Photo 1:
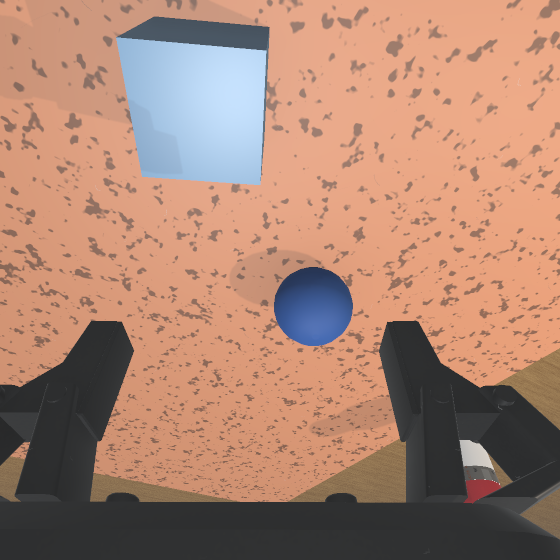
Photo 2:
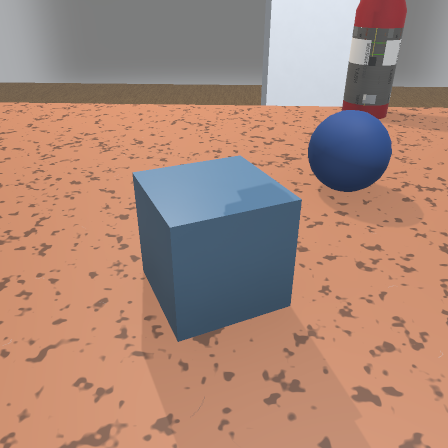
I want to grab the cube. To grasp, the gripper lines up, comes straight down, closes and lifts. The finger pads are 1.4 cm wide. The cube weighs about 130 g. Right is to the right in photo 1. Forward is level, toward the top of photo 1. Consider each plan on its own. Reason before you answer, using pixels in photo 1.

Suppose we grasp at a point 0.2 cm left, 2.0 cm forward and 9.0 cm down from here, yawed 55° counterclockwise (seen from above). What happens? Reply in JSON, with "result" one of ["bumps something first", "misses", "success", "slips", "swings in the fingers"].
Open fingertips: (219, 209) and (313, 69)
Their height above the table: 4.3 cm
Way in: clear.
The fingers overlap it by 0.9 cm from their tips.
They meet a corner or a slope.
That's too steep for friction to hold.
Answer: {"result": "slips"}

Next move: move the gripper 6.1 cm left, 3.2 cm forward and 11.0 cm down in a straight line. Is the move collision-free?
Path of the gripper's tip: (255, 336) to (131, 106)
Height above the table: 13.3 cm to 2.4 cm
After 9.7 cm, a finger hits the cube at (245, 132).
Answer: No

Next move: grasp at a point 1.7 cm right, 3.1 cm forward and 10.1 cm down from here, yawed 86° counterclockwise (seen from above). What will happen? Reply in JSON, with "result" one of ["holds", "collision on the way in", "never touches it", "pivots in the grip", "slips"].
Open fingertips: (293, 191) and (312, 11)
Their height above the table: 3.2 cm
Way in: clear.
Between the pads: nothing. They close 1.0 cm to the side of it.
Answer: {"result": "never touches it"}

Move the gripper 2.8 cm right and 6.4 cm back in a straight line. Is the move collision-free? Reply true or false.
Path of the gripper's tip: (255, 336) to (329, 435)
Height above the table: 13.3 cm to 13.3 cm
Nothing is in the way.
Answer: true

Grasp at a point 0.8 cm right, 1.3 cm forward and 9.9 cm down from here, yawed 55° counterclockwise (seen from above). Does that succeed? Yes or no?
Open fingertips: (241, 212) and (334, 83)
Their height above the table: 3.4 cm
Way in: clear.
The fingers overlap it by 1.8 cm from their tips.
They meet a corner or a slope.
That's too steep for friction to hold.
Answer: No
